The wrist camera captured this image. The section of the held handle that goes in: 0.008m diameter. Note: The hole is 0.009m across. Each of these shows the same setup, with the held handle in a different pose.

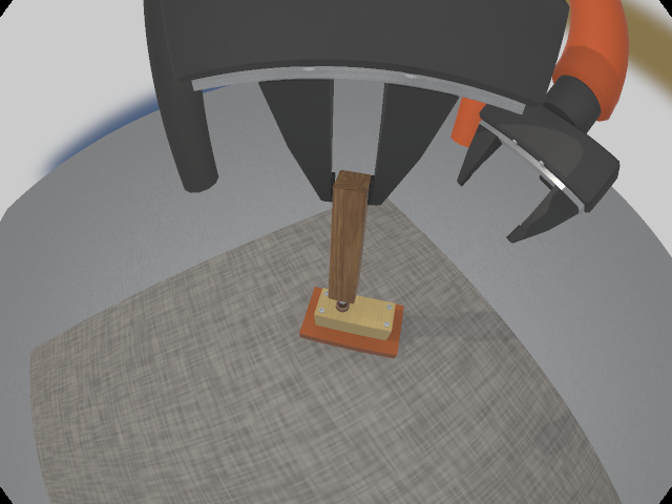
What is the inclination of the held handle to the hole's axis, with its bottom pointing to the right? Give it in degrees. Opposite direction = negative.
0.0

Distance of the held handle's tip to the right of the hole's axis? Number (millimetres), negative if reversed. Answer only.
0.0

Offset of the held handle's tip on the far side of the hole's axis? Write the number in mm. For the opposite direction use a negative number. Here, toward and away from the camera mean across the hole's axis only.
0.0

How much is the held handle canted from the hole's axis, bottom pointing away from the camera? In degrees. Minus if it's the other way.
0.0
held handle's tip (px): (343, 300)

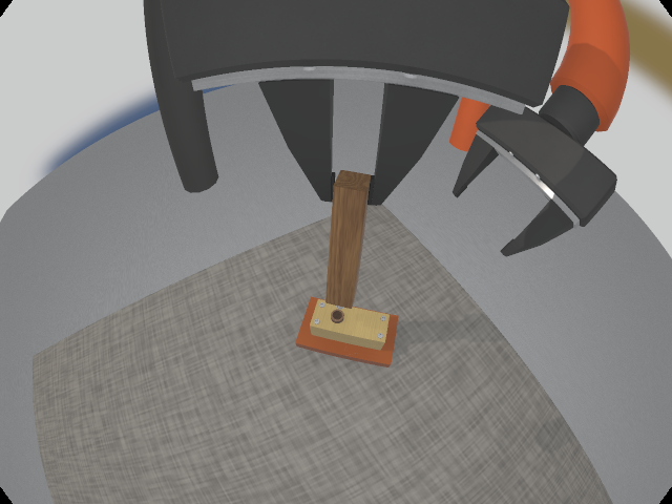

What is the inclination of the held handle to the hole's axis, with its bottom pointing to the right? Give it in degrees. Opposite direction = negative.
-1.0

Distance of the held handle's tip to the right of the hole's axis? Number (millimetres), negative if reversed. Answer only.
2.1

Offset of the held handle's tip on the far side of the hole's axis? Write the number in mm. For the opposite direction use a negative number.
1.7

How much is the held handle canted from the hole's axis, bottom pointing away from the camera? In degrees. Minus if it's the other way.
-2.9
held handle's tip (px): (340, 305)

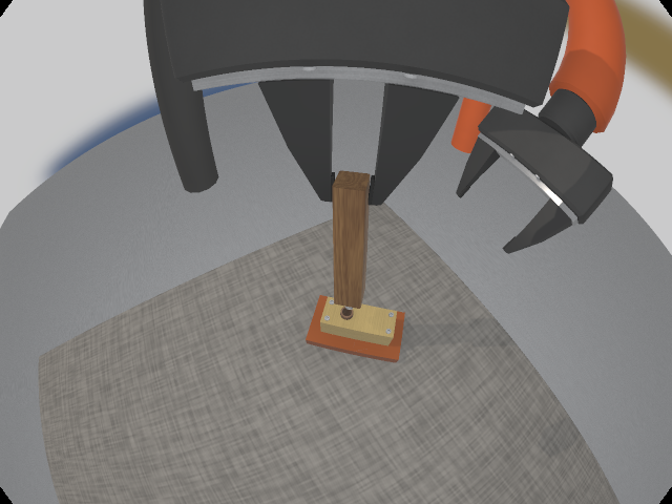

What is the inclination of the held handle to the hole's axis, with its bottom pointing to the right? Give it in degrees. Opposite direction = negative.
2.6

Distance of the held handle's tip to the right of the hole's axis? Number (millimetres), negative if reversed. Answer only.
1.8

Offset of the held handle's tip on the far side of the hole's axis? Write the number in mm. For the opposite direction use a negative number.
-4.8

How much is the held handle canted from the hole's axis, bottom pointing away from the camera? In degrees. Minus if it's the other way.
-2.2
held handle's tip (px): (349, 305)

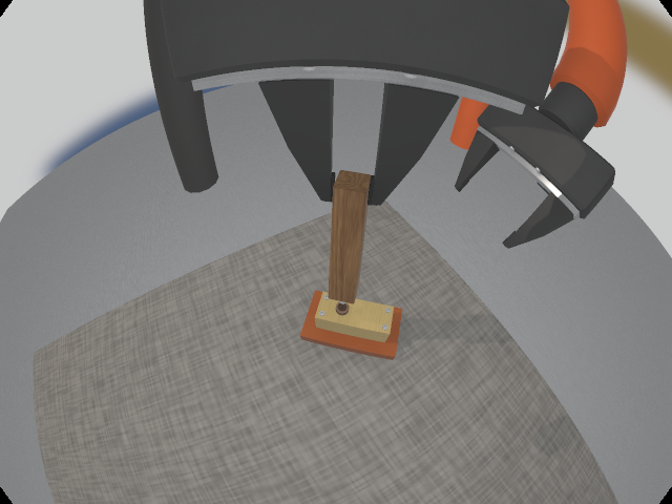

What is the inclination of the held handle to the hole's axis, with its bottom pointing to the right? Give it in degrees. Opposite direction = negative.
0.0

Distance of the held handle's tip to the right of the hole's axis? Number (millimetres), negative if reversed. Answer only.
0.0

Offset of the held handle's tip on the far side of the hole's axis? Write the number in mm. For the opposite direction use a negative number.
-0.4

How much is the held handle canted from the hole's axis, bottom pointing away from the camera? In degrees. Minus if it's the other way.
0.0
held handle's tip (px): (343, 300)
